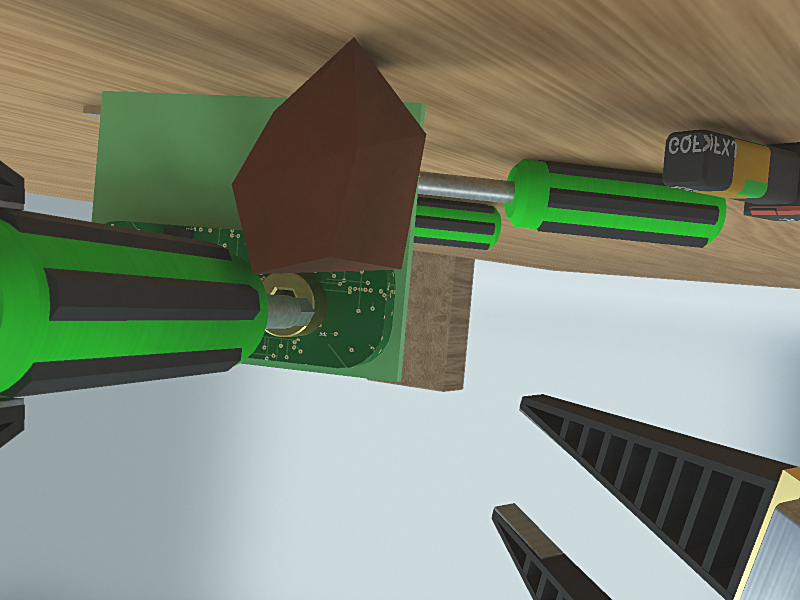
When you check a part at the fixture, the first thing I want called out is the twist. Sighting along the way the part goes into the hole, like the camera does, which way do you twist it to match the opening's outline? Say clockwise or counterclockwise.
clockwise
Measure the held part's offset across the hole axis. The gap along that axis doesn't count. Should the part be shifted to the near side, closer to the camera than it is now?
No
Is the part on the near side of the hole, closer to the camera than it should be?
Yes
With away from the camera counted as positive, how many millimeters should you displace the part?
7 mm
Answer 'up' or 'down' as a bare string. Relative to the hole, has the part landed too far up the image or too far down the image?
down
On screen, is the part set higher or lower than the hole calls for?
lower
